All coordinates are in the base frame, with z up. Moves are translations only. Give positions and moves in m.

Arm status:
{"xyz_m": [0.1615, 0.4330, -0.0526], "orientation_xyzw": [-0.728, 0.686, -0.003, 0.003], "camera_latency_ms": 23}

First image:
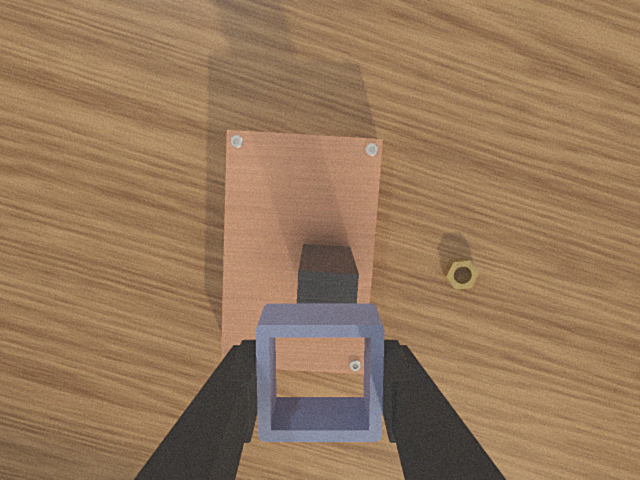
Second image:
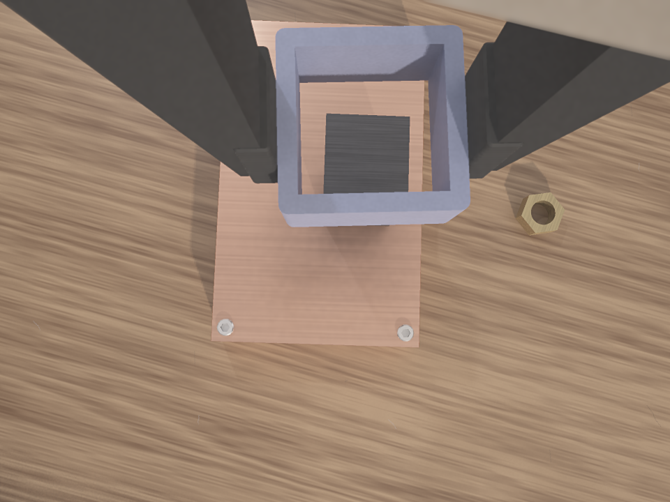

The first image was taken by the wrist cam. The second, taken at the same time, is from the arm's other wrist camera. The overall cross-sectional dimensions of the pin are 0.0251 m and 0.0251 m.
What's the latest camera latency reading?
23 ms
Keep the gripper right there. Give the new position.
[0.1615, 0.4330, -0.0526]
